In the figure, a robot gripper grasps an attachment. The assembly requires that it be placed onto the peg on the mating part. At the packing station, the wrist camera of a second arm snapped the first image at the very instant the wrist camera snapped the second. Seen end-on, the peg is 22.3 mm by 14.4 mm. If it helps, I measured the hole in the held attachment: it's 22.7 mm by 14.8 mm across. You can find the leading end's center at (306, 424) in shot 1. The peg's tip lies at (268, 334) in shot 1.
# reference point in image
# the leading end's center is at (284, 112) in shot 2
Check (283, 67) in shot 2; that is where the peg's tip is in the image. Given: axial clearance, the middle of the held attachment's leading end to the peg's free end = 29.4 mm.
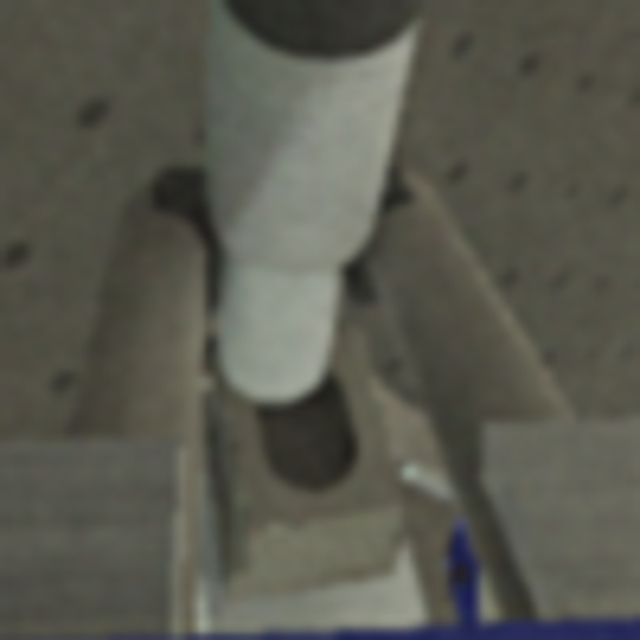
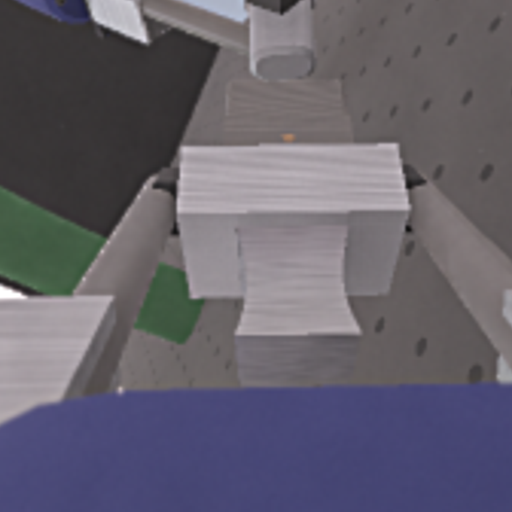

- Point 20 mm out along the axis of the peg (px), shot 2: (285, 109)
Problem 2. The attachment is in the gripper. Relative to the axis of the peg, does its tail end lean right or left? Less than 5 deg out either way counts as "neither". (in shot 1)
neither
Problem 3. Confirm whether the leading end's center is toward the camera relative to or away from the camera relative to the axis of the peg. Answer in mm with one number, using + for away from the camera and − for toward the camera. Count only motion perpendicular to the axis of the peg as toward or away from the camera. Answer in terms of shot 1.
2.0
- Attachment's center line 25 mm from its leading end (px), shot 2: (287, 177)
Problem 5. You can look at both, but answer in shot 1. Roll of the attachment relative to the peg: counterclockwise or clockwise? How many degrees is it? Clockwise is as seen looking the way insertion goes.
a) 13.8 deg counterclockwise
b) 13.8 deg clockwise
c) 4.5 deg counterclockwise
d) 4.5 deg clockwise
d
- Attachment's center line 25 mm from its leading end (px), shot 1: (293, 488)
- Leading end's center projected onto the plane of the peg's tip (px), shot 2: (281, 48)
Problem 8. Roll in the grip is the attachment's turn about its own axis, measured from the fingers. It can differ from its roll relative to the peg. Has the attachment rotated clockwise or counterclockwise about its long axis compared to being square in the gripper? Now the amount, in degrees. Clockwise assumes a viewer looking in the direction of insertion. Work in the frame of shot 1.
0.0 deg
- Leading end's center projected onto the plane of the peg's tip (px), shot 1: (323, 331)
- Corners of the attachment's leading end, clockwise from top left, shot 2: (226, 80), (344, 79), (337, 141), (230, 142)
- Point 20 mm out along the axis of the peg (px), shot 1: (260, 400)
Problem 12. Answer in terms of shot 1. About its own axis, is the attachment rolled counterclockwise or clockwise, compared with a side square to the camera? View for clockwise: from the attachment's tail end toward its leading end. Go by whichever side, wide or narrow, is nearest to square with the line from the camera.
Clockwise
